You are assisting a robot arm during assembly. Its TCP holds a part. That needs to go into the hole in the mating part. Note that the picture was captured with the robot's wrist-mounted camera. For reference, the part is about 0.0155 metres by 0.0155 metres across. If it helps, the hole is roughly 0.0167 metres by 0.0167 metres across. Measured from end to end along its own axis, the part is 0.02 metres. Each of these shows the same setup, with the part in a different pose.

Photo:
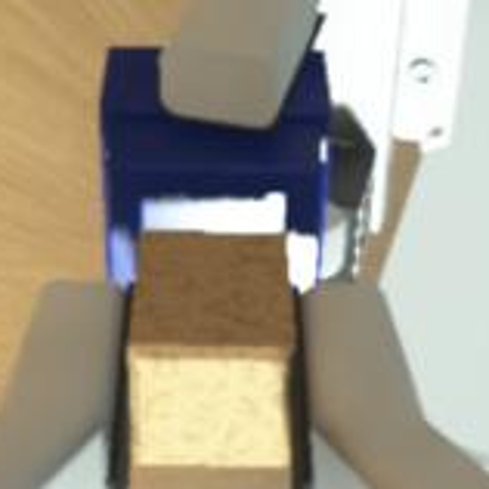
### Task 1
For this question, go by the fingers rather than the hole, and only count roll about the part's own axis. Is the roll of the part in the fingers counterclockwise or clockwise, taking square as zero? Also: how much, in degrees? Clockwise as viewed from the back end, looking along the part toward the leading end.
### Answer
0 degrees

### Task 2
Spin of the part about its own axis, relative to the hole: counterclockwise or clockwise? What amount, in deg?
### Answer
0 degrees

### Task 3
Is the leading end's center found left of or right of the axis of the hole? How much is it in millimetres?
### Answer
0.0 mm
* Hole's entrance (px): [213, 256]
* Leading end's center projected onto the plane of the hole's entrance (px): [213, 256]

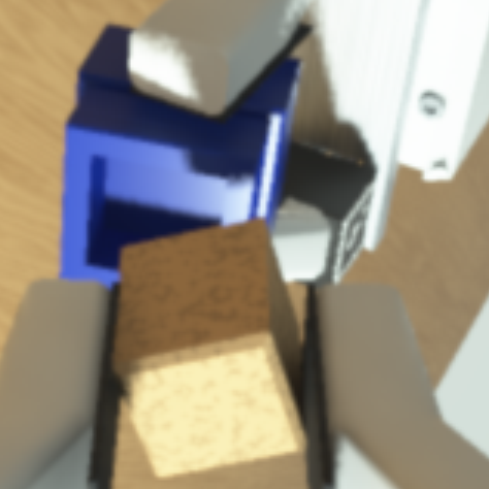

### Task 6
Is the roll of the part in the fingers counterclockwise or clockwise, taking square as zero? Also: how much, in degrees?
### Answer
16 degrees counterclockwise

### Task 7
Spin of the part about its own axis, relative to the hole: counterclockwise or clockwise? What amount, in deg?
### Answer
22 degrees counterclockwise

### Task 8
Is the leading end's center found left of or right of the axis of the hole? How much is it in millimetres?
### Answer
8.7 mm right
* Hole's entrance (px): [153, 224]
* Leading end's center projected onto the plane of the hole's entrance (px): [239, 203]

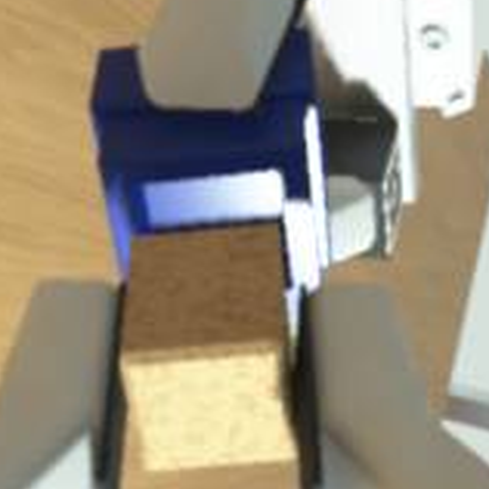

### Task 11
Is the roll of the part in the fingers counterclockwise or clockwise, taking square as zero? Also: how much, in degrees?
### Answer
8 degrees counterclockwise

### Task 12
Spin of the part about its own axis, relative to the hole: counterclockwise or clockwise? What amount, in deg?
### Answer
0 degrees

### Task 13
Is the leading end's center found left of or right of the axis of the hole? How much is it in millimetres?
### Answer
0.1 mm left
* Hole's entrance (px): [215, 239]
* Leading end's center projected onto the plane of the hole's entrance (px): [214, 236]

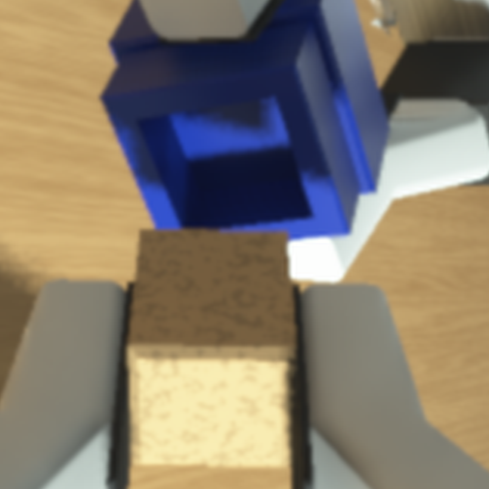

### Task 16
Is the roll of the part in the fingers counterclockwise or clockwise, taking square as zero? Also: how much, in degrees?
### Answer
0 degrees

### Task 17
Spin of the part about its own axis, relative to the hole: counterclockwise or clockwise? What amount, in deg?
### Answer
19 degrees clockwise

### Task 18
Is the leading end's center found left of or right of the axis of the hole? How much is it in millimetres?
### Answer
2.8 mm right
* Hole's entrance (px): [226, 169]
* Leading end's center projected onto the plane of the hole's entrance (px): [239, 206]

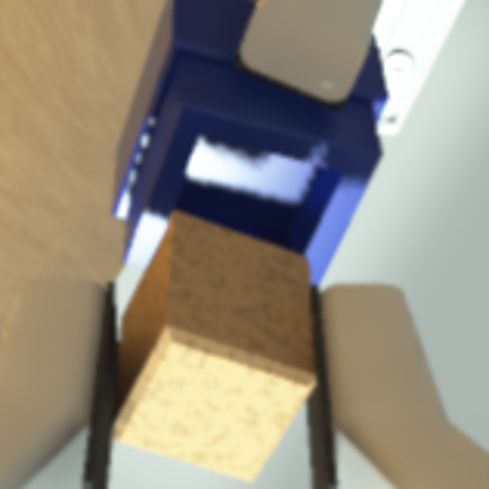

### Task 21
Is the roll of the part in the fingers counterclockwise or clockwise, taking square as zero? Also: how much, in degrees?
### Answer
22 degrees clockwise

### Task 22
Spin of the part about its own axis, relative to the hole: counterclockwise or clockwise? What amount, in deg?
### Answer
5 degrees clockwise

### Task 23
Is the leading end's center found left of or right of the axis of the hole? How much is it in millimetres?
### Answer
4.2 mm left
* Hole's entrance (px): [249, 211]
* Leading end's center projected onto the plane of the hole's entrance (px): [212, 226]

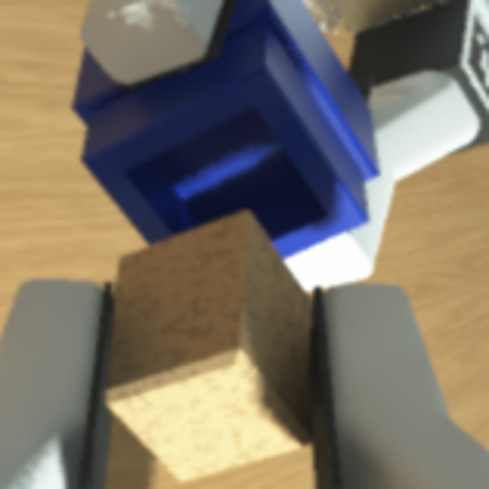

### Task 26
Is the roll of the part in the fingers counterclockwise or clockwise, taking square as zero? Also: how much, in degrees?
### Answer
30 degrees counterclockwise

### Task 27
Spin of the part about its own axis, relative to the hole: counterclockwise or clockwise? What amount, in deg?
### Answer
2 degrees clockwise

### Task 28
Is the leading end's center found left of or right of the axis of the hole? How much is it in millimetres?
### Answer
0.6 mm left
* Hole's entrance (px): [227, 194]
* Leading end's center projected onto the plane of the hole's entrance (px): [220, 230]

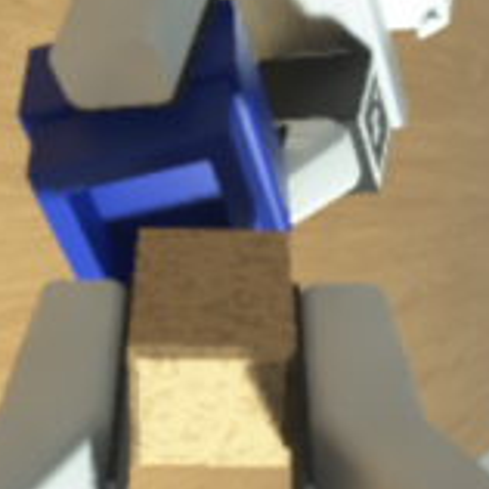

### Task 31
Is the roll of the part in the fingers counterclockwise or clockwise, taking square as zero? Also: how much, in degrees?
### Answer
0 degrees

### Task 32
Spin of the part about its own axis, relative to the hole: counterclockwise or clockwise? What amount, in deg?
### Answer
17 degrees clockwise

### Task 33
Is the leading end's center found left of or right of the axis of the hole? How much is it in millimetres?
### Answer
6.1 mm right
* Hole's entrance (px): [158, 232]
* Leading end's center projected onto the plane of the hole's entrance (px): [212, 227]

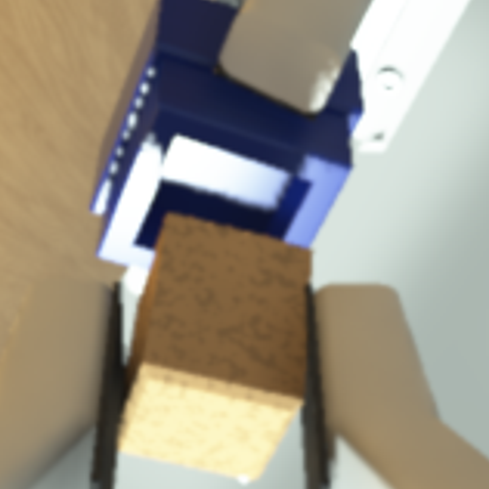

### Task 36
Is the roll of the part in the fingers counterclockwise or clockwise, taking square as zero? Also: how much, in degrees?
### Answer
14 degrees clockwise

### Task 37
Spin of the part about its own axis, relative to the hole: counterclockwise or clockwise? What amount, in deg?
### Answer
5 degrees counterclockwise

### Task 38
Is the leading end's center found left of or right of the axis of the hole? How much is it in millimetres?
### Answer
0.6 mm right
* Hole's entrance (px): [220, 214]
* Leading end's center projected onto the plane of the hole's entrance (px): [226, 199]
